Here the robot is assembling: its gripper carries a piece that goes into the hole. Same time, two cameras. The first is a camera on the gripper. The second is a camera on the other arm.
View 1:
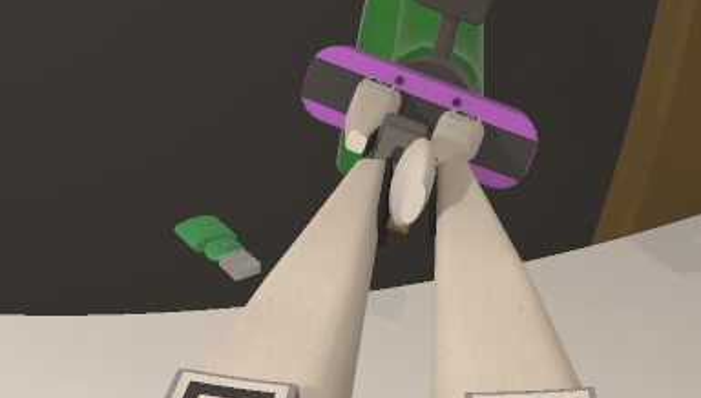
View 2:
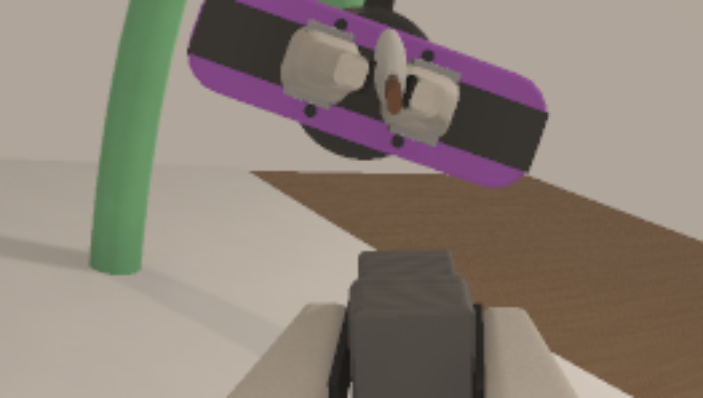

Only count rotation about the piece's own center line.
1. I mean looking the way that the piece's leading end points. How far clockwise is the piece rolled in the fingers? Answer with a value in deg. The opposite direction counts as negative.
20

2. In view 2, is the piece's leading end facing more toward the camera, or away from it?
toward

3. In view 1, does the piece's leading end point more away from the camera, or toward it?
away
